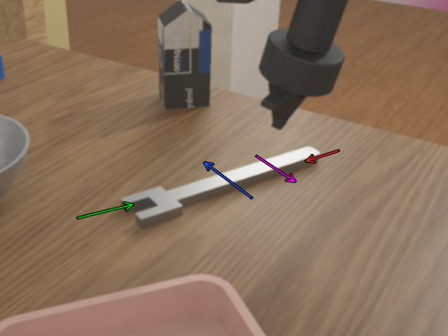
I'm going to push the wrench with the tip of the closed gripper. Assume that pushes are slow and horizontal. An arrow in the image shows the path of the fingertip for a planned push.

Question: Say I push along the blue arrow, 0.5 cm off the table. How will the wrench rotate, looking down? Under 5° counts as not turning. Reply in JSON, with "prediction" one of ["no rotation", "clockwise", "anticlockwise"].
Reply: {"prediction": "anticlockwise"}
